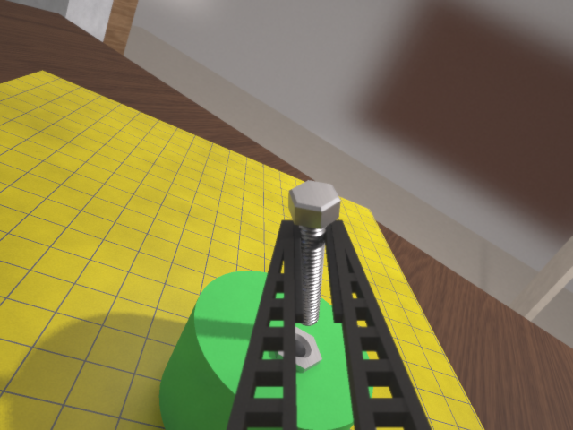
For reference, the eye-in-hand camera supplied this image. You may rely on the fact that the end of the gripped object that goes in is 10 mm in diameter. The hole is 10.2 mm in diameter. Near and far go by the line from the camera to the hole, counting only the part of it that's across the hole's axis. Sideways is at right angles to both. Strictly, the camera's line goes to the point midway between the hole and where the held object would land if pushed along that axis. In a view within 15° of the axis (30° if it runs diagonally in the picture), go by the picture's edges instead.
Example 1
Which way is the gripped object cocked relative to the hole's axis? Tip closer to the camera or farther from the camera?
Farther
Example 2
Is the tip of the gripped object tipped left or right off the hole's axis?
Right
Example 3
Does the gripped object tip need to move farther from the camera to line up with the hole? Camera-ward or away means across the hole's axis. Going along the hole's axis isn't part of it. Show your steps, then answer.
Tip at (307, 317), hole at (297, 344)
Gap along the axis ≈ 11.0 mm
Pushed straight in, it lands at (296, 334)
Its miss has a component of 8.0 px farther from the camera
Scale that way ≈ 1.43 px/mm
Offset = 8.0 / 1.43 = 5.6 mm
Answer: No
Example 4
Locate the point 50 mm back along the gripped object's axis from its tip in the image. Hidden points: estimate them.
(312, 231)
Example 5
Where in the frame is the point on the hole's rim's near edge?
(293, 351)
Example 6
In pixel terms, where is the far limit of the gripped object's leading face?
(311, 309)
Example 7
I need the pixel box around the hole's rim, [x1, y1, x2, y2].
[286, 335, 307, 354]
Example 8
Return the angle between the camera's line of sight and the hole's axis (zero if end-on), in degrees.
52 degrees
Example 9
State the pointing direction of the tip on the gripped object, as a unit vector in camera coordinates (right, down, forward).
[0.00, 0.78, 0.63]
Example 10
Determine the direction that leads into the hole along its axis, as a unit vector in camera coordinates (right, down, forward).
[-0.43, 0.81, 0.40]
